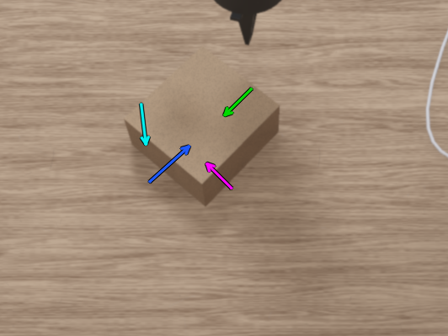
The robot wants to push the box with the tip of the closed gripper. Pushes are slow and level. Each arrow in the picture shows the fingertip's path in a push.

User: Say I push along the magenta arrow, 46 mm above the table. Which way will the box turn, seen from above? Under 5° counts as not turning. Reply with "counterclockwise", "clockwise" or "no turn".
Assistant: clockwise
